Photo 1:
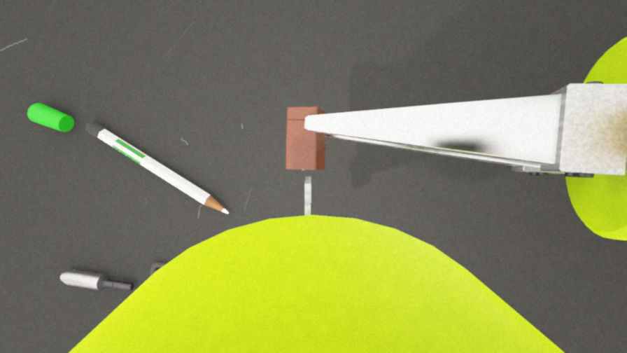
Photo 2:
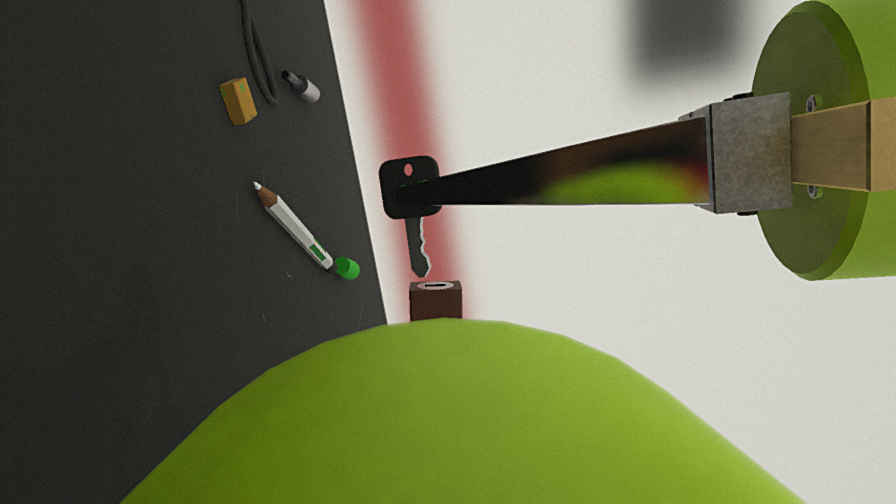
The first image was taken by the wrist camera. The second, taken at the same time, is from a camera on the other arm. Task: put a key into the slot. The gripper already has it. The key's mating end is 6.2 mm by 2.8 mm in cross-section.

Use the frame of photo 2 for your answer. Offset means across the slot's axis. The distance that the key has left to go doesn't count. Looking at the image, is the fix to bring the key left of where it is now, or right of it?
The fix is to bring it right.
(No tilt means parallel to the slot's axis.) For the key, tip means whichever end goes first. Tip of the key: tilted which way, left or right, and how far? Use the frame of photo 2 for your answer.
6° to the right
